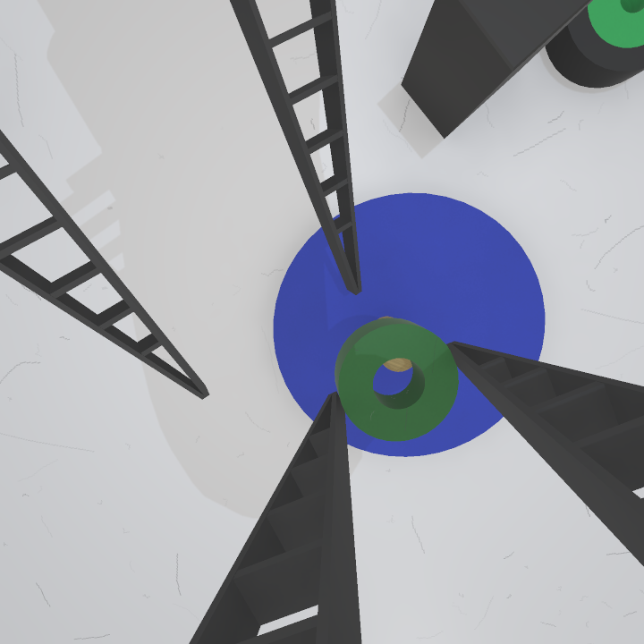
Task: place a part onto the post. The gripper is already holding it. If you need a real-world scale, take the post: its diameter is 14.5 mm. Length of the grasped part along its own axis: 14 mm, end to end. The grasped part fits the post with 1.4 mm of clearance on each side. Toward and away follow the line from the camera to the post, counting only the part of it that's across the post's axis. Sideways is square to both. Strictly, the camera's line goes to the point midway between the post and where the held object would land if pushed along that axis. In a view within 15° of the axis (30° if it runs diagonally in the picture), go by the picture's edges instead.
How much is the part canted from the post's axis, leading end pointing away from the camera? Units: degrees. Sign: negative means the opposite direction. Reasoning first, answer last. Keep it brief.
If it were straight, the part would be seen about 20° from end-on
It's seen about 20° from end-on
Its tail end leans 20 - 20 = 0°
Answer: 0
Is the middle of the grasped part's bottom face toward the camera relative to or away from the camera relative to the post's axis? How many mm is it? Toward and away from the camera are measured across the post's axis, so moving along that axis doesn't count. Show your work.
Leading end at (389, 372), post at (399, 354)
Gap along the axis ≈ 4.6 mm
Pushed straight on, it lands at (387, 368)
Its miss has a component of 7.4 px away from the camera
Scale that way ≈ 2.57 px/mm
Offset = 7.4 / 2.57 = 2.9 mm
Answer: 2.9 mm away
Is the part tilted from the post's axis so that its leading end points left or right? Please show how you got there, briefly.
Leading end at (389, 372)
10 mm back along its center line: (395, 380)
If it were straight, that would be at (393, 381)
The difference has a component of 3.1 px right
At about 2.96 px/mm, that's 3.1 / 2.96 = 1.0 mm
Its tail end leans asin(1.0 / 10) = 6° that way, so its leading end points left
Answer: left
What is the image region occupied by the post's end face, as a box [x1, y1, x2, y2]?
[384, 340, 414, 368]
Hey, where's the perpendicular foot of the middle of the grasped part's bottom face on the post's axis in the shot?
(401, 358)
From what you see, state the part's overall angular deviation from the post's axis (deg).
6
